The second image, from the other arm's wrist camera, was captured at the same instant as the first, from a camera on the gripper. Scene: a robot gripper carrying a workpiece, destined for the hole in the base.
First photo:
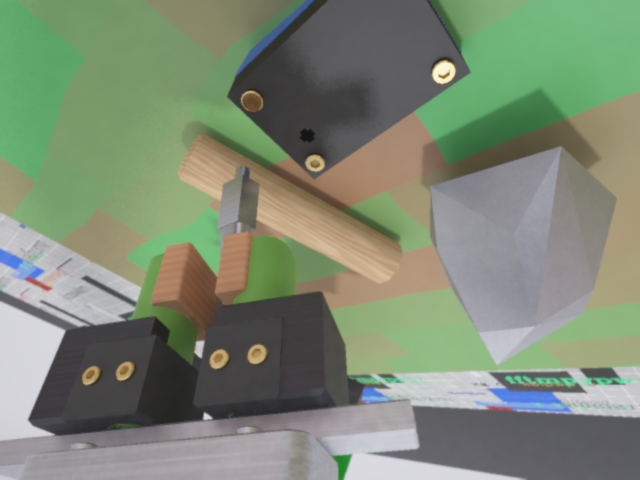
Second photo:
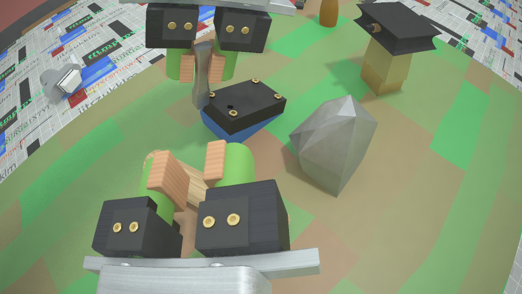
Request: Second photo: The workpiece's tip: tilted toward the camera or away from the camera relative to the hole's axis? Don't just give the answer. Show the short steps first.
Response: If it were straight, the workpiece would be seen about 55° from end-on
It's seen about 35° from end-on
Its tail end leans 55 - 35 = 20° toward the camera, so its tip points away from the camera
Answer: Away
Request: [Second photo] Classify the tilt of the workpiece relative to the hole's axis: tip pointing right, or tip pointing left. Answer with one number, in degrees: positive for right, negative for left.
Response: -1
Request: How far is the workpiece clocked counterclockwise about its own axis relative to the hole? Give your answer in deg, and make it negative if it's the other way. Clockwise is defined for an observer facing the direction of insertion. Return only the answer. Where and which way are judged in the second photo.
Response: -3
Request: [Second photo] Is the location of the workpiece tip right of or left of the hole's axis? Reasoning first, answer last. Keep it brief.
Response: Tip at (200, 107), hole at (230, 106)
Gap along the axis ≈ 3.9 mm
Pushed straight in, it lands at (200, 112)
Its miss has a component of 29.5 px left
Scale that way ≈ 1.37 px/mm
Offset = 29.5 / 1.37 = 21.5 mm
Answer: Left
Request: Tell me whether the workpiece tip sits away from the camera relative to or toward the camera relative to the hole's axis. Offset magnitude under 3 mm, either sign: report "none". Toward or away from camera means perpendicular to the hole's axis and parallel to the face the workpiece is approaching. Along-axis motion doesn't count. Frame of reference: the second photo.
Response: Toward
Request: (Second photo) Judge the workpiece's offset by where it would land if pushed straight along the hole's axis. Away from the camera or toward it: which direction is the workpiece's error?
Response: Toward the camera.
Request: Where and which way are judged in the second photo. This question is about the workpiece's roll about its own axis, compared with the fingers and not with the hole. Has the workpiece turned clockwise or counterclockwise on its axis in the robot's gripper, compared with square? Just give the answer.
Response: Counterclockwise
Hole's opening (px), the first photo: (307, 135)
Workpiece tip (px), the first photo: (243, 169)
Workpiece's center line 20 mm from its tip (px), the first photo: (236, 223)
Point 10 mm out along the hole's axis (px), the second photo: (231, 95)
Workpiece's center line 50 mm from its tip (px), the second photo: (202, 57)
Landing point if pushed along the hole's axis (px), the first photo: (245, 162)
